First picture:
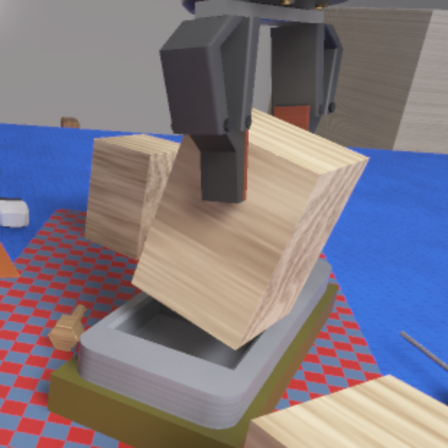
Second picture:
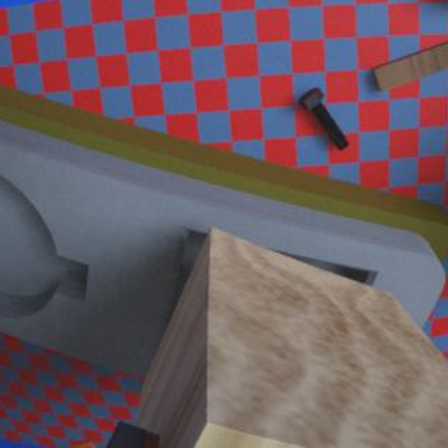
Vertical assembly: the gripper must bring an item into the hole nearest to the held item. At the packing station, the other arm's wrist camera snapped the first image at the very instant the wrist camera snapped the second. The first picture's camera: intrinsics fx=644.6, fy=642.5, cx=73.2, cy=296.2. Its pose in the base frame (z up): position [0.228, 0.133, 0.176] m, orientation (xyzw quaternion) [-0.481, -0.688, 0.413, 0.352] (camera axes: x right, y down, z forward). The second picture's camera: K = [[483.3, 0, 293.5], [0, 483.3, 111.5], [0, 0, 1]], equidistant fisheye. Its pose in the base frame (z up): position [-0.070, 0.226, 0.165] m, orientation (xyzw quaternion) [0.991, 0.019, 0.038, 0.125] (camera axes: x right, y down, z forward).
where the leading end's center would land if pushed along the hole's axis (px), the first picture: (206,328)
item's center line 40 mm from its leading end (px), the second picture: (282,428)

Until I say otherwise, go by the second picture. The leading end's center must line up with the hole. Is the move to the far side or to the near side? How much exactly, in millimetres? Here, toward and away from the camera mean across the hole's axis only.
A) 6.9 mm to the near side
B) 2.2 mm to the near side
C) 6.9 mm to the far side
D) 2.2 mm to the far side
C

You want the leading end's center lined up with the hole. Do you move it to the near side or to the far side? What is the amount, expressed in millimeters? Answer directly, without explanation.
far side, 6.9 mm

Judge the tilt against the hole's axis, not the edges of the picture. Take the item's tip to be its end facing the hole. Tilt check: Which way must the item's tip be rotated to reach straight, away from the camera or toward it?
The tip must be rotated 11° toward the camera.

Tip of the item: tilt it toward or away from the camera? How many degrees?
Toward, 11°

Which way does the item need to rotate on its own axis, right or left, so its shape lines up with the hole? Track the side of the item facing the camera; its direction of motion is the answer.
left

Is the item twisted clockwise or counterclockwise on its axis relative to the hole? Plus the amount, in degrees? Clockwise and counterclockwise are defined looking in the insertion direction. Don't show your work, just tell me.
clockwise, 9 deg
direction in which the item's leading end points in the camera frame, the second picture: [-0.15, -0.06, 0.99]
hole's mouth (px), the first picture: (192,323)
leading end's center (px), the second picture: (265,344)
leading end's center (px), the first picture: (212,298)

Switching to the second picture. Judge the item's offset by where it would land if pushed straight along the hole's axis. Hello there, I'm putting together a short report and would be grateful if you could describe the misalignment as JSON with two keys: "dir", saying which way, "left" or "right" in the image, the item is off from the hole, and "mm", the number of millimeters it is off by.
{"dir": "right", "mm": 2.3}
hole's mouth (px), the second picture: (257,328)
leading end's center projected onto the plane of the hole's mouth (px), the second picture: (264,312)
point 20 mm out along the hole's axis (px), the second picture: (258,368)
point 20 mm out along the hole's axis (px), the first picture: (199,287)

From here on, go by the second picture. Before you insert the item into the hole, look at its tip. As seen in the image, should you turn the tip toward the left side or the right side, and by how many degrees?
The right side, 5 degrees

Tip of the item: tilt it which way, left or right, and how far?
5° to the right
